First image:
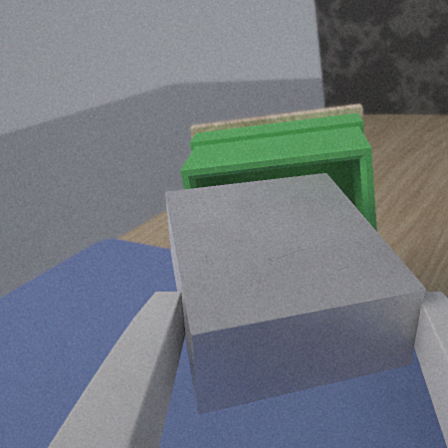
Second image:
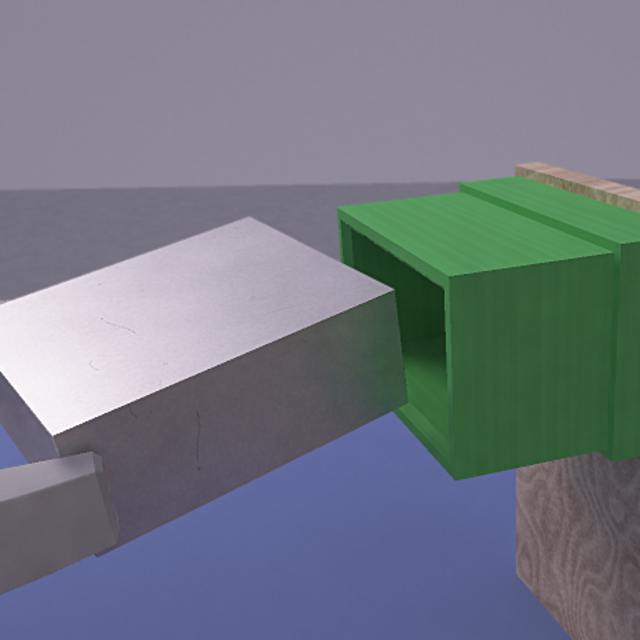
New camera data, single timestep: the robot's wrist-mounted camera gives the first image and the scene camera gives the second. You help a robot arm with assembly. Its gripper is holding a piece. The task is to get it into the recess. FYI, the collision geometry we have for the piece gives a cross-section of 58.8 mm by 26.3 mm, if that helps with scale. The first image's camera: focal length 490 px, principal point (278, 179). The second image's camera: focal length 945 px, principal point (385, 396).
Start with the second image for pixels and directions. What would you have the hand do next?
Tilt the piece's rear end 13 degrees up in the image and 13 degrees farther from the camera, pivoting on its leading end. Roll it 7 degrees counterclockwise, as seen from its rear end. Shift the piece 7.4 mm down in the image and 9.6 mm closer to the camera. Then push it straight in.
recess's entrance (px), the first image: (281, 208)
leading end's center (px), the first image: (249, 213)
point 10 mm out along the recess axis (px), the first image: (281, 218)
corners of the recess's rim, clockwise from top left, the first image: (194, 180), (360, 160), (366, 234), (208, 252)
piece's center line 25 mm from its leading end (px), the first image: (267, 251)
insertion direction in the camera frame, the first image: [0.01, -0.34, 0.94]
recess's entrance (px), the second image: (388, 327)
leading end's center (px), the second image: (324, 303)
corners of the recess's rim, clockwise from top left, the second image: (343, 228), (440, 294), (445, 450), (352, 351)
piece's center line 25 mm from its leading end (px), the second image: (225, 344)
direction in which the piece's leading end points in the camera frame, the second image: [0.81, -0.39, 0.44]
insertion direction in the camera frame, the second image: [0.95, -0.17, 0.27]
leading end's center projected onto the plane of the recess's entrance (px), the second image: (371, 296)
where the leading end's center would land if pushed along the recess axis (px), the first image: (251, 201)
